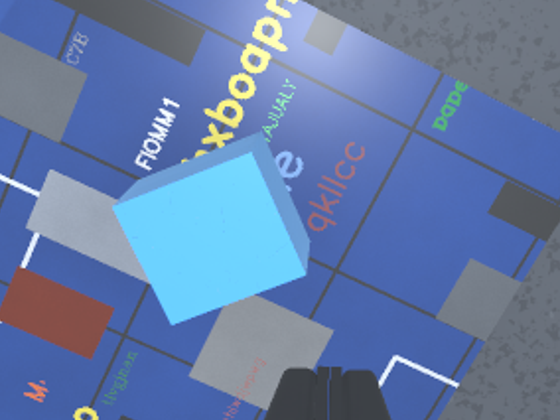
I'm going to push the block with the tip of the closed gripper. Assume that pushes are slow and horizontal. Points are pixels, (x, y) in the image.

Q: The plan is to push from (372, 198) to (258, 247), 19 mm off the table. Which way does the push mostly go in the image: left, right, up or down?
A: left

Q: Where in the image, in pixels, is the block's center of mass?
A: (218, 225)

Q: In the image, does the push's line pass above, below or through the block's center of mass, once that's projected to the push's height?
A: Below it

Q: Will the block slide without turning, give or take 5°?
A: No
